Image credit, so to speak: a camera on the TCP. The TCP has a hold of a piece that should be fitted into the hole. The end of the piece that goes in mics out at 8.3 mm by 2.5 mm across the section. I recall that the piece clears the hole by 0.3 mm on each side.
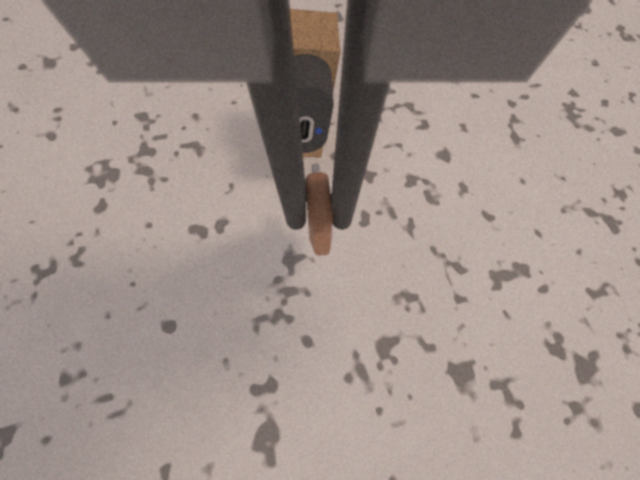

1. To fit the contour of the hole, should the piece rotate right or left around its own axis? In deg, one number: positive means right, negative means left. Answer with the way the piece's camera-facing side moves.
7
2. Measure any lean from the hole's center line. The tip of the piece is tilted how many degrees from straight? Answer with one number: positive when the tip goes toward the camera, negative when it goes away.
-12°
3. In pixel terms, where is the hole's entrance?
(304, 129)
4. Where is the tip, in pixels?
(315, 173)
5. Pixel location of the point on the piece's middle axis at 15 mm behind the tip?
(319, 212)
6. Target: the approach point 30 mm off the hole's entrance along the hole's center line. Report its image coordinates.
(307, 215)
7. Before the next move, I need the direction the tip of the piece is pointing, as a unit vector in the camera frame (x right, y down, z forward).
[-0.07, -0.79, 0.61]
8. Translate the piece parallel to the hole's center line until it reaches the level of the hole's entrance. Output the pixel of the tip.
(313, 130)
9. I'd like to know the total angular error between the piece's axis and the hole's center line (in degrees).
12
